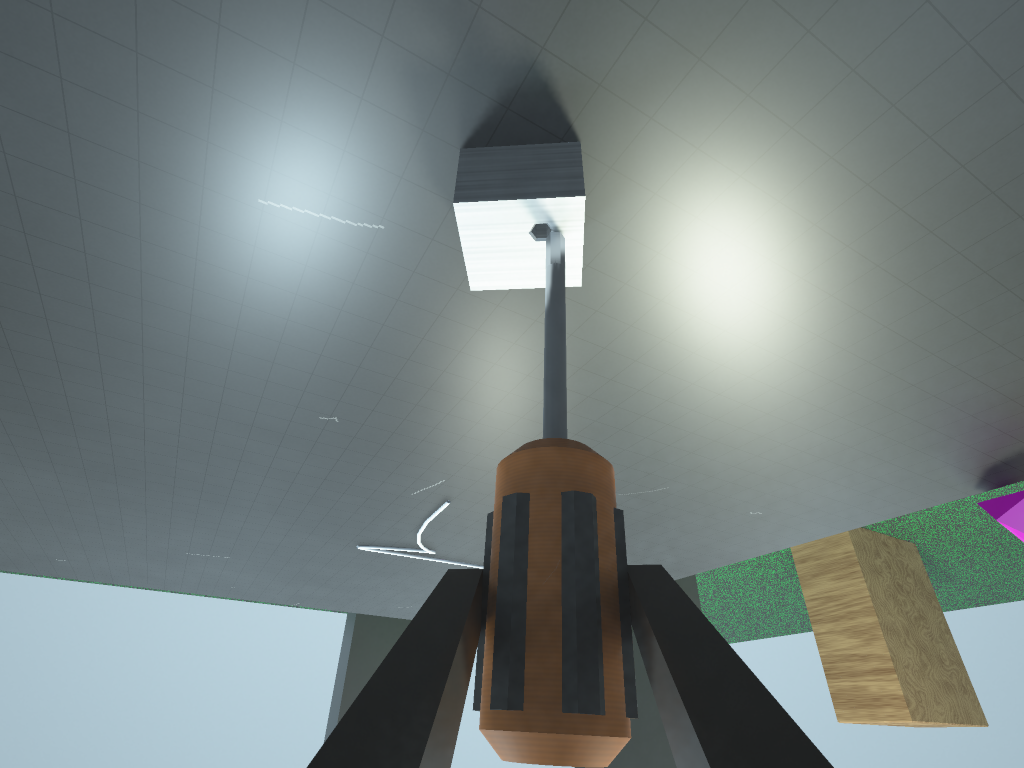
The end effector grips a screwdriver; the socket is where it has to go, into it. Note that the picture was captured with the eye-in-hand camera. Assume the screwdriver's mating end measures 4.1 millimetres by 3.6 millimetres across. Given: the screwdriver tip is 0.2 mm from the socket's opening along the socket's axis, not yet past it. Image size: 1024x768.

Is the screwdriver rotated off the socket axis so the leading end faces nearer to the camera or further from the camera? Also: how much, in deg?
Nearer, 1 degree
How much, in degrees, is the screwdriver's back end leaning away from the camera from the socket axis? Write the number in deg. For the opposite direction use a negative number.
+1
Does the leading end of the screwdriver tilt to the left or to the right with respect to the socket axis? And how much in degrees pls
Right, 1 degree
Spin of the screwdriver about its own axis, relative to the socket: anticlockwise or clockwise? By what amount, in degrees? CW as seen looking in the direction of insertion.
0 degrees
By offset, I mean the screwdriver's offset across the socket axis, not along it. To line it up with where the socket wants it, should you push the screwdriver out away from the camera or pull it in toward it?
Pull in
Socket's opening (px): (541, 232)
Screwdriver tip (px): (555, 237)
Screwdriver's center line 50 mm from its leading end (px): (555, 442)
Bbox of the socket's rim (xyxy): [531, 224, 551, 239]
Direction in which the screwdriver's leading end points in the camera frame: [0.05, -0.84, 0.55]
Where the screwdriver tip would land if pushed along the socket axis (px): (555, 237)
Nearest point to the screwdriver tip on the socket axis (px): (541, 233)
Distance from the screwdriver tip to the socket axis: 3.4 mm
